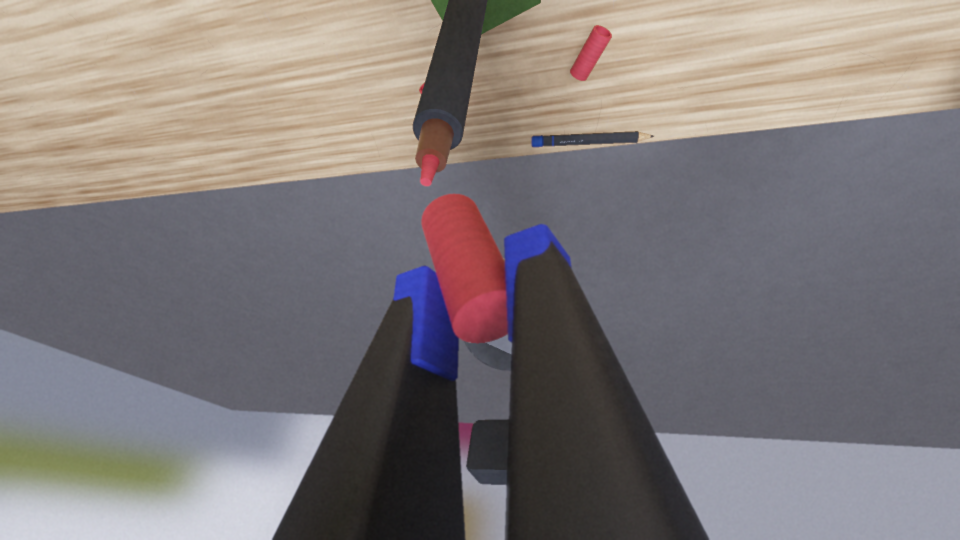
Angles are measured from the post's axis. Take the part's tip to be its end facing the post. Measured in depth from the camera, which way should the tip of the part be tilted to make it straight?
Toward the camera
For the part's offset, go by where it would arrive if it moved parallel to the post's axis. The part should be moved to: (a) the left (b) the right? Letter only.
a
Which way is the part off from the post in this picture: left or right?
right
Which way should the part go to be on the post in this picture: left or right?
left
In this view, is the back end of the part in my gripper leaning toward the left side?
No
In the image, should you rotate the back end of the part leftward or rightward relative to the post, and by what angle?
Leftward, 17.6°
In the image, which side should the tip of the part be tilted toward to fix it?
Right
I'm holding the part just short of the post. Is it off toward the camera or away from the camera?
It's off toward the camera.
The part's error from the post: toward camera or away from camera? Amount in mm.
Toward camera, 2.4 mm.
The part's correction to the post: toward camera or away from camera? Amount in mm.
Away from camera, 2.4 mm.
